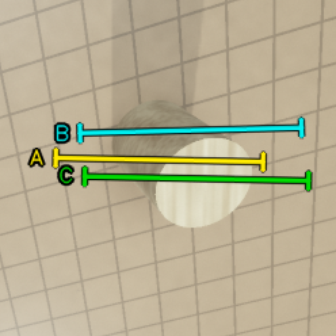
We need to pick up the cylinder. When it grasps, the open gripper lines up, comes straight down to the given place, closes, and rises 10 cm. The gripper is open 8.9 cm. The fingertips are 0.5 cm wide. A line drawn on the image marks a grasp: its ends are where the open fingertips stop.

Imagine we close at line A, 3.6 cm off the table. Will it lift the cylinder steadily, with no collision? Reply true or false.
true
